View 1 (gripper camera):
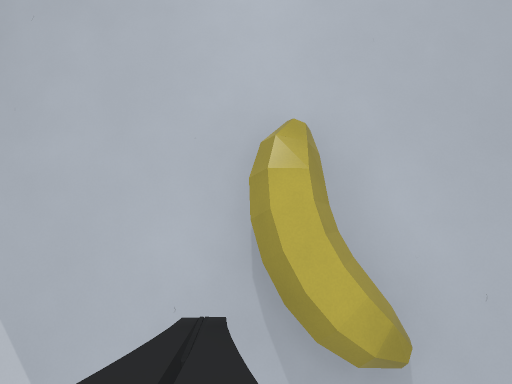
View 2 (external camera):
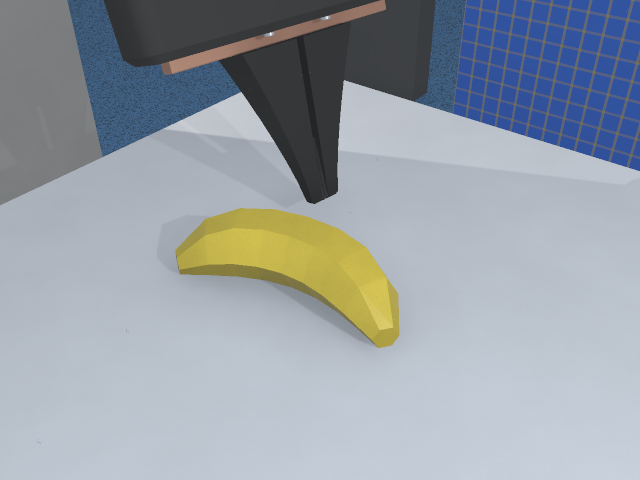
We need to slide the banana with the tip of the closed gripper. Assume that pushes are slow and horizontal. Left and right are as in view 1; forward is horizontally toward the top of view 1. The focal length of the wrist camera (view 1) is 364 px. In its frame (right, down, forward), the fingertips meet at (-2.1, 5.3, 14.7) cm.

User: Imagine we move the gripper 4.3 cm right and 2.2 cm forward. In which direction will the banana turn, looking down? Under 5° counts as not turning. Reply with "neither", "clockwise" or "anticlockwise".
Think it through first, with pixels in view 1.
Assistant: The push goes from (204, 322) to (309, 265).
In view 1, it goes mostly right.
The center of mass is at (312, 242).
The push's line passes below the center of mass.
Pushing right, below the center of mass, turns it counterclockwise.
Answer: anticlockwise

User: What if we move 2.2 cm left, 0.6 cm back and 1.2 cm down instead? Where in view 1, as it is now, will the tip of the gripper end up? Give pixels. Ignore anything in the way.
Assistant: (158, 333)

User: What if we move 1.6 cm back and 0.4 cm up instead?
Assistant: (201, 366)

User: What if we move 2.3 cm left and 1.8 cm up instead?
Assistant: (130, 326)
